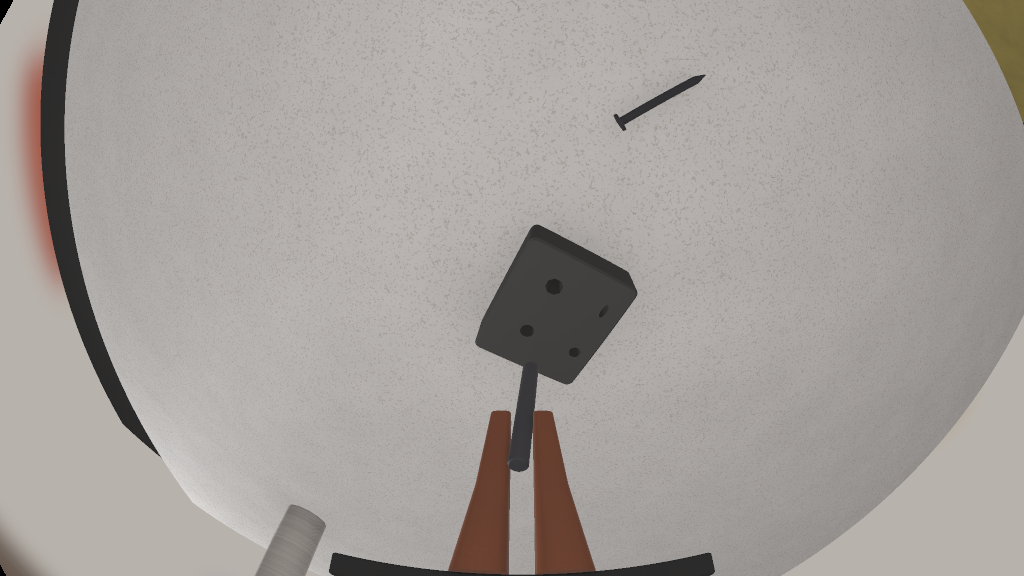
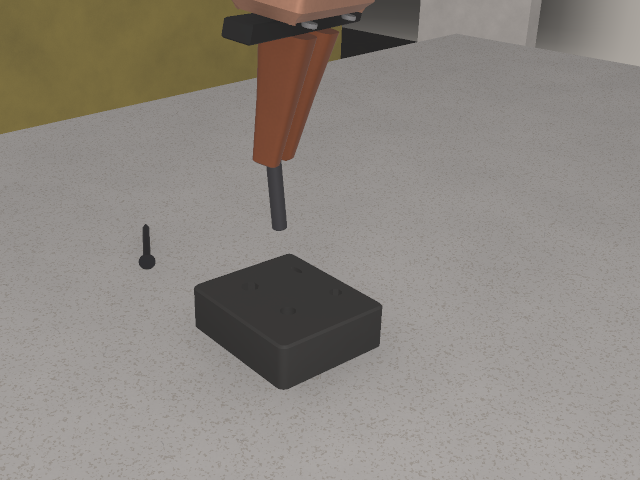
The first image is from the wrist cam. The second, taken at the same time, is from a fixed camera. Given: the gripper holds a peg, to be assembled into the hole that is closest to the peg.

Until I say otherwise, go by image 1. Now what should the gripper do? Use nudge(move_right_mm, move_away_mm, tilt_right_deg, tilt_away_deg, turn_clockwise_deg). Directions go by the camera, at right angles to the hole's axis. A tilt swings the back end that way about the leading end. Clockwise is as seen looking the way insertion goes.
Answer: nudge(-2.9, 5.5, 1, 5, 0)
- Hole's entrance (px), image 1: (527, 330)
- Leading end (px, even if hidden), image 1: (530, 367)
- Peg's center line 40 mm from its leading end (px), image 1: (520, 448)
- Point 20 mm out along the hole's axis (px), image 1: (523, 358)
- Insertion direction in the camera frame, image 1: [0.08, -0.46, 0.88]
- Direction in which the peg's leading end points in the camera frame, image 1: [0.09, -0.38, 0.92]
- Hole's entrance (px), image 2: (288, 310)
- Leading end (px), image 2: (279, 228)
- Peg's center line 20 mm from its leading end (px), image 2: (275, 177)
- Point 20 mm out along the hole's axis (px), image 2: (288, 264)
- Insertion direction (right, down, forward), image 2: [-0.03, 0.91, 0.42]
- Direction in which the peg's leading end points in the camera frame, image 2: [0.06, 0.91, 0.40]
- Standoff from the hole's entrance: 32.1 mm
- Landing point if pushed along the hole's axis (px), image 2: (279, 304)
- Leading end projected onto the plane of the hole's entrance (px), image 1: (534, 320)
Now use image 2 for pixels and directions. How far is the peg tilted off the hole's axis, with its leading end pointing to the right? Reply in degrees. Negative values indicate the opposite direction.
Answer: 5
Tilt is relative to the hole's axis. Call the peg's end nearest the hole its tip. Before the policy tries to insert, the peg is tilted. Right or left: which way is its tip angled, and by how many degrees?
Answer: Right, 5 degrees
